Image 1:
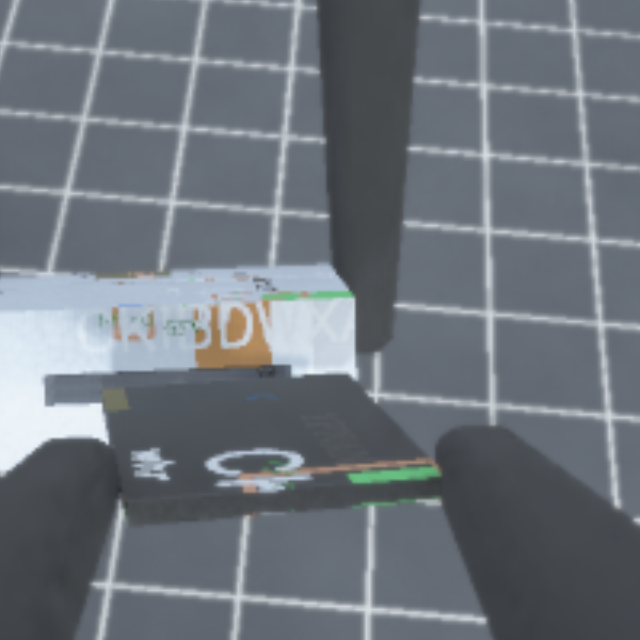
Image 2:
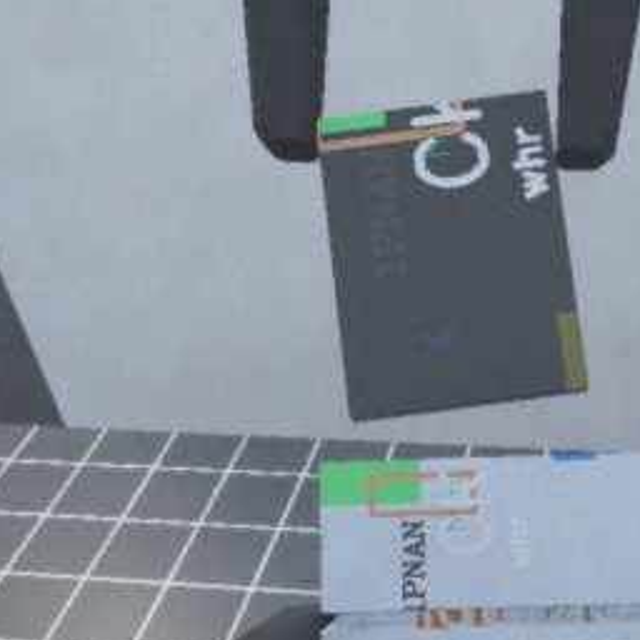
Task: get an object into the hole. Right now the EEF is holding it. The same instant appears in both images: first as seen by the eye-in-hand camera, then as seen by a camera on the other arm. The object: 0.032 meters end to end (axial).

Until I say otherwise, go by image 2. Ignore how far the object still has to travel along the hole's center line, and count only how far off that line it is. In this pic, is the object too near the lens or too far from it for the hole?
Too near
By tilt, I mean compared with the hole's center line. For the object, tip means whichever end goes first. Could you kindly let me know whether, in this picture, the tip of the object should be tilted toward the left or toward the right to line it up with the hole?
The tip should be tilted toward the left.
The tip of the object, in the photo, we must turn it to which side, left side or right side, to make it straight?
left
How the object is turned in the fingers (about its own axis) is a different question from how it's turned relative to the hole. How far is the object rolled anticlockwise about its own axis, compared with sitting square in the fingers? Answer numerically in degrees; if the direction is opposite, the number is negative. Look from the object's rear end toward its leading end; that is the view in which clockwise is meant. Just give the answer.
0
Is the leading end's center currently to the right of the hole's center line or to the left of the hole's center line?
Left
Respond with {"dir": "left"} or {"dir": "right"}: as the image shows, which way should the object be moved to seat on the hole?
{"dir": "right"}
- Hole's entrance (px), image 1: (168, 385)
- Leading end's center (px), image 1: (226, 390)
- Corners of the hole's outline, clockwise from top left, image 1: (43, 375), (291, 364), (292, 394), (45, 406)
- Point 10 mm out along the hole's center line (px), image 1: (168, 410)
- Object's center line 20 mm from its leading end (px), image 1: (260, 451)
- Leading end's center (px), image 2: (470, 405)
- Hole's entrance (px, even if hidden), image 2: (528, 470)
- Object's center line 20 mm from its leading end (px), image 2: (445, 217)
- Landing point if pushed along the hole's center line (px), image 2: (471, 470)
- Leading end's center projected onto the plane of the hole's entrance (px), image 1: (223, 374)
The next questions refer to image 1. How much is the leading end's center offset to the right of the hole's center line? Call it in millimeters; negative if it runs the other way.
5.6
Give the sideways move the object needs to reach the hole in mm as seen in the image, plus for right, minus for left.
-5.6 mm
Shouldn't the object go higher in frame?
No
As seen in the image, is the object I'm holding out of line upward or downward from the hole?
upward
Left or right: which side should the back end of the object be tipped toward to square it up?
Left
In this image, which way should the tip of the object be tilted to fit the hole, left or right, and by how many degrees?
Right, 6 degrees
